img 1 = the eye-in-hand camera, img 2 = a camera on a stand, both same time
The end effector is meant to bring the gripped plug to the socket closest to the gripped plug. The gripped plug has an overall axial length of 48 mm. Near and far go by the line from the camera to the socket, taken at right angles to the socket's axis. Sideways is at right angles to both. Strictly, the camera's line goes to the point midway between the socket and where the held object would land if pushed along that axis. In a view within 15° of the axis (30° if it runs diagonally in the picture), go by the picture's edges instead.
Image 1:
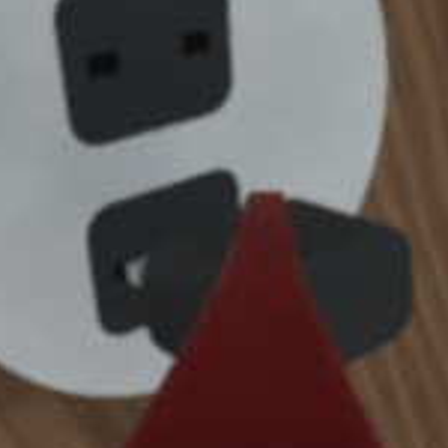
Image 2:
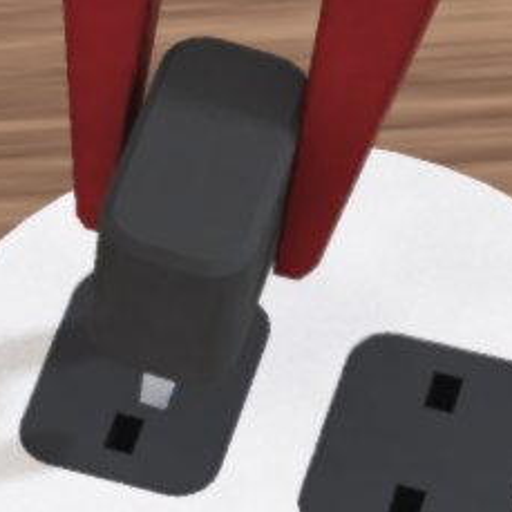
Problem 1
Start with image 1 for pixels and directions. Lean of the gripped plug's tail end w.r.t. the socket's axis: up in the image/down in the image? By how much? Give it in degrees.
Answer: up, 4°

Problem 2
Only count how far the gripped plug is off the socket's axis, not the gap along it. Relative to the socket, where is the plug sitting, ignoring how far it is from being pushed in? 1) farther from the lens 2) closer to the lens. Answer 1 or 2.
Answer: 2

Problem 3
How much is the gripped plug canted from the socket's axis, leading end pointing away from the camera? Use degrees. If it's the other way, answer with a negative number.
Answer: 4
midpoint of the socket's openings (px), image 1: (171, 252)
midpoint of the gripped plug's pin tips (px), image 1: (183, 250)
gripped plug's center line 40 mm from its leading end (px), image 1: (303, 303)
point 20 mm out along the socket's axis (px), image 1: (223, 284)
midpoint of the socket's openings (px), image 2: (145, 378)
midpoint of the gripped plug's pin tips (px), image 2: (179, 335)
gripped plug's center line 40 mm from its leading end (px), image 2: (203, 181)
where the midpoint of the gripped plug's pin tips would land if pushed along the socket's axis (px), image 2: (180, 372)
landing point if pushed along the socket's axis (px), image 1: (159, 236)
